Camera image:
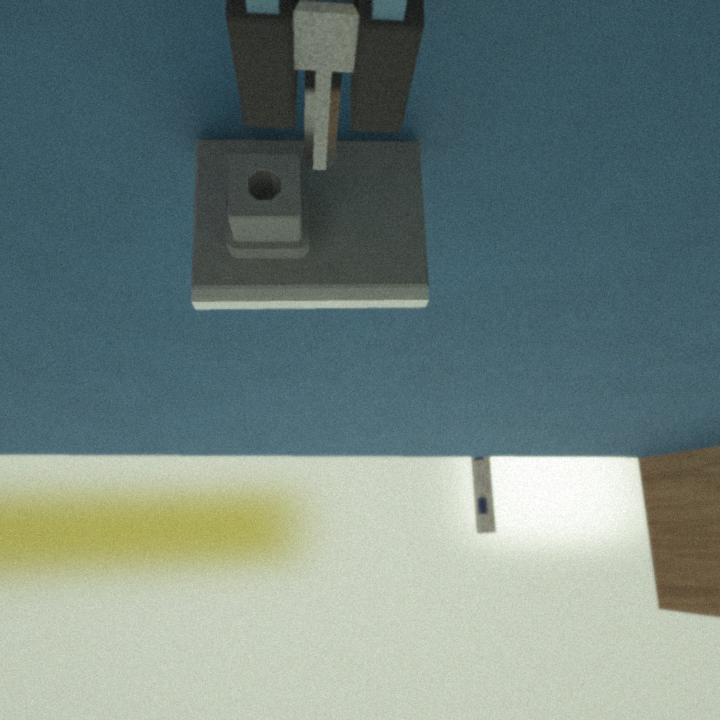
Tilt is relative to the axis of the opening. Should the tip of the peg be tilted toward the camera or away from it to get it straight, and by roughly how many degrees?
Away from the camera, 2°

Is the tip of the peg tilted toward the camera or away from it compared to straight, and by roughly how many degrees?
Toward the camera, 2°

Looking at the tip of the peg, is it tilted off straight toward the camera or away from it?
Toward

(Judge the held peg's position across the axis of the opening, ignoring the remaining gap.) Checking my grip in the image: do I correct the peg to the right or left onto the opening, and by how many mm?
Left, 13.0 mm

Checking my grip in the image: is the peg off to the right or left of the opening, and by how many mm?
Right, 13.0 mm
